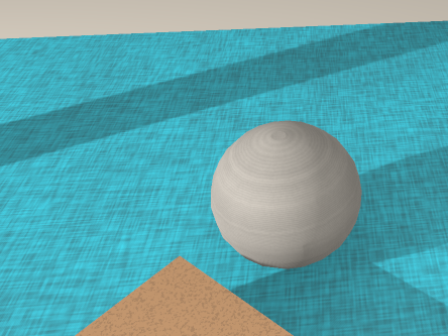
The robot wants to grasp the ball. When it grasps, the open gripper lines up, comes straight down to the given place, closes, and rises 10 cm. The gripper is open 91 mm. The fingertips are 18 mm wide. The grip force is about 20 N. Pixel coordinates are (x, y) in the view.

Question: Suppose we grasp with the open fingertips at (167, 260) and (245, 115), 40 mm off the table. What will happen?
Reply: It slips out as the fingers close.
